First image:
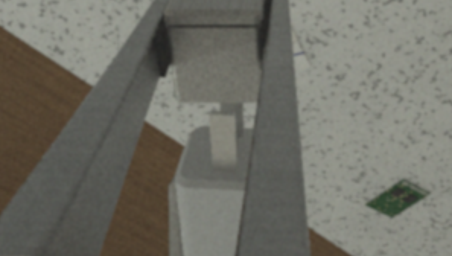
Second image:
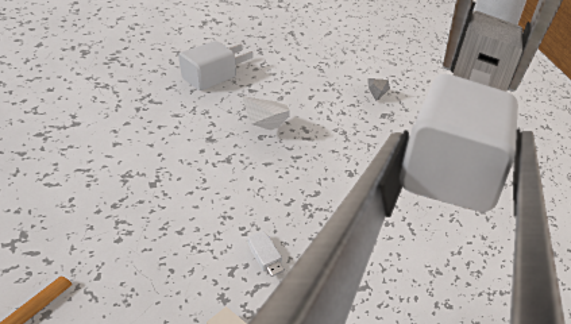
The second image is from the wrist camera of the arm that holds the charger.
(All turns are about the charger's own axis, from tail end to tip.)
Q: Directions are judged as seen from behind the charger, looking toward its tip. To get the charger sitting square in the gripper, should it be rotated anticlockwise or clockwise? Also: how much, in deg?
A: 19.8 deg anticlockwise
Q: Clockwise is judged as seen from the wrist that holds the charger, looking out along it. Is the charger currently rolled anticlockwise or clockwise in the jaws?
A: clockwise
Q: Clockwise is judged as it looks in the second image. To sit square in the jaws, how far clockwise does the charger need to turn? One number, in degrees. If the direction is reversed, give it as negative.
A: -19.8
